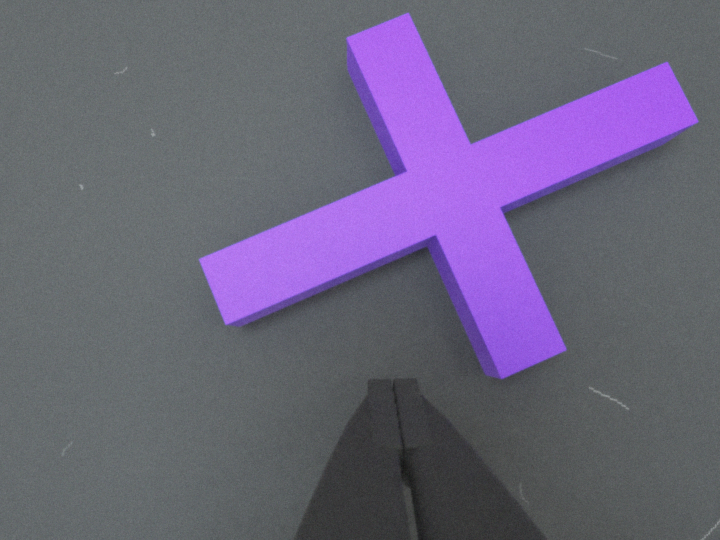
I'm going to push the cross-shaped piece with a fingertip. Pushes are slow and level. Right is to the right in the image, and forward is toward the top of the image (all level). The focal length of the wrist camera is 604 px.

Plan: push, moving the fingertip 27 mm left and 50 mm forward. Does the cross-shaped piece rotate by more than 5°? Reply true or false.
true

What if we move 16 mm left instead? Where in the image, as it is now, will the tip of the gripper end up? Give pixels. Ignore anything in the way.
(333, 396)

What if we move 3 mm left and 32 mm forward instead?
(381, 275)
